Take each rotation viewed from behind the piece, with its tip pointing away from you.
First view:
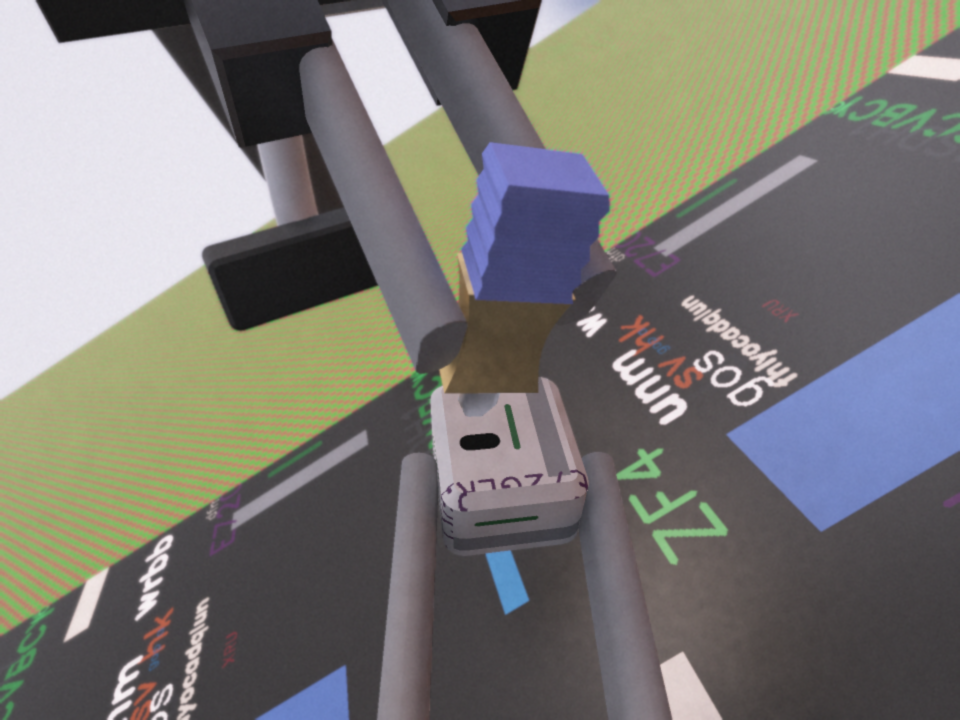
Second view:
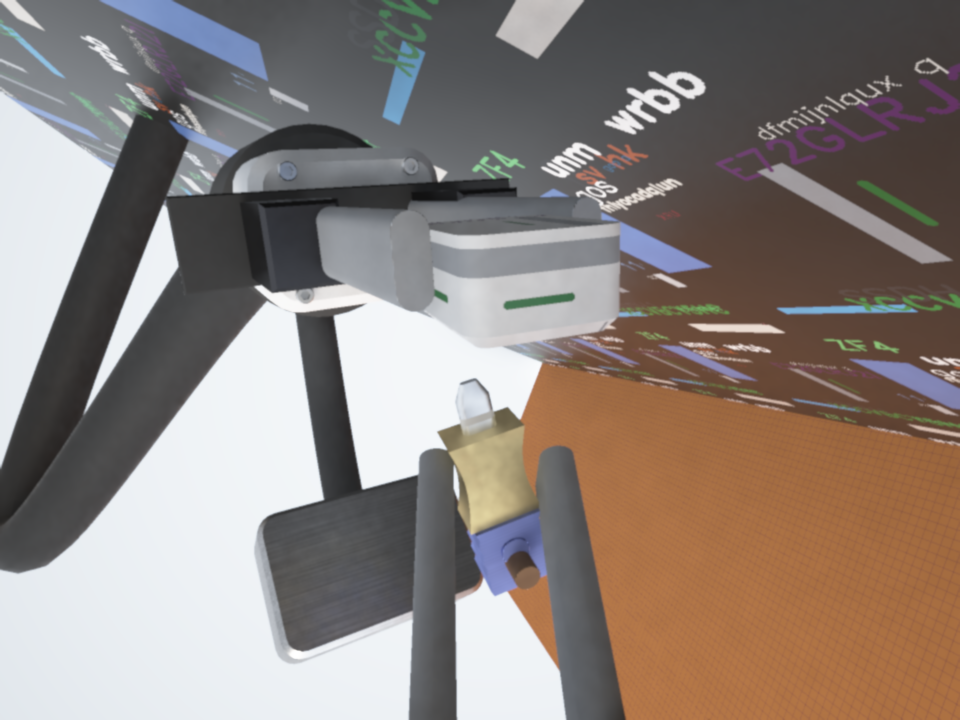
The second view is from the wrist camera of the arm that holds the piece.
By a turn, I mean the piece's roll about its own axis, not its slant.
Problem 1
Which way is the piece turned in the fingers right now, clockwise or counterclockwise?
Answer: clockwise
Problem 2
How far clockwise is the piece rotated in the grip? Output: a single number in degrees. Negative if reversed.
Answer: 15
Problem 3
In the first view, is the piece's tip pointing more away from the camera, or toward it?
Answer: away
